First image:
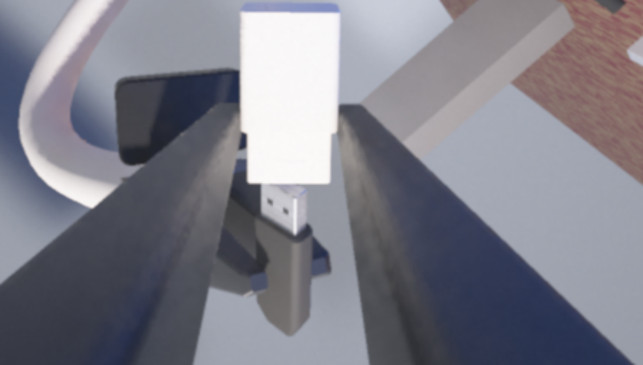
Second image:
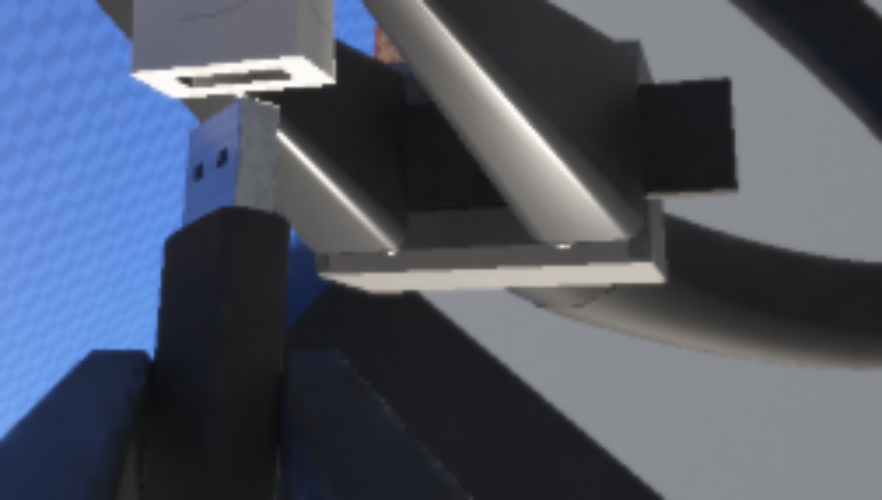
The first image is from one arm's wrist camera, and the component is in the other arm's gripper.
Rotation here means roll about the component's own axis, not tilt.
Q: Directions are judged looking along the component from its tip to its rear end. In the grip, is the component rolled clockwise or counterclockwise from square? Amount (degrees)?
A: 28° counterclockwise
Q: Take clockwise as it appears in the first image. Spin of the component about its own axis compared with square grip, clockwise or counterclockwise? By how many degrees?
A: 28° counterclockwise
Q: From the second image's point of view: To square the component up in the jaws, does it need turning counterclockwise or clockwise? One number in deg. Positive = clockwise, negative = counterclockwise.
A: -28
